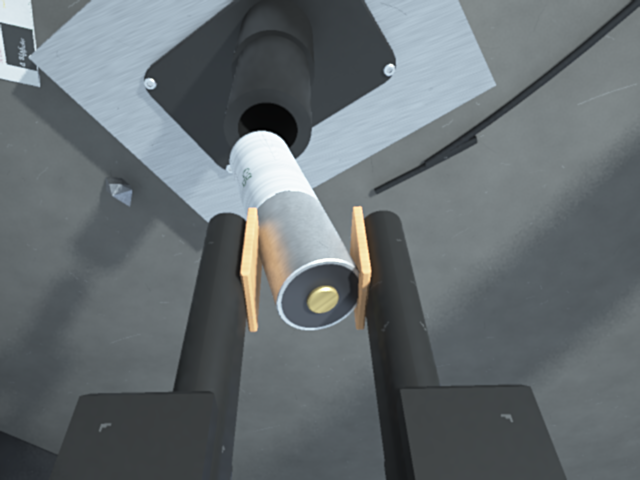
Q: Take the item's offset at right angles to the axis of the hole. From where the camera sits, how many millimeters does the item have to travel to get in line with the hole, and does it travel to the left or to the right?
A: 1.7 mm, to the right
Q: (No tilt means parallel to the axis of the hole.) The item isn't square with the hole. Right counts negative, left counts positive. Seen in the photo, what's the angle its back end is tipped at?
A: -14°
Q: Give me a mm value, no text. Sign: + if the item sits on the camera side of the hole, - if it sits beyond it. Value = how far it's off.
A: -1.6
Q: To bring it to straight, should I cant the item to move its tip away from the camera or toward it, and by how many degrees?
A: Tip toward the camera, 9°
